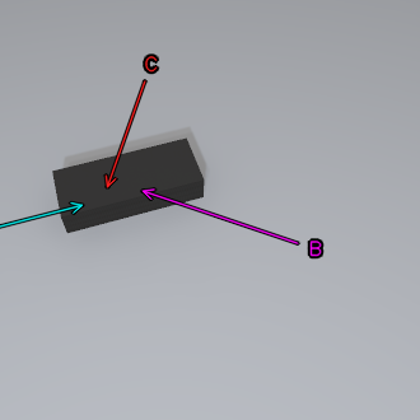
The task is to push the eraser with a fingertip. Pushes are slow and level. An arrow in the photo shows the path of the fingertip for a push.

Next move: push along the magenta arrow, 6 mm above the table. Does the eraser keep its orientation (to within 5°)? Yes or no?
No
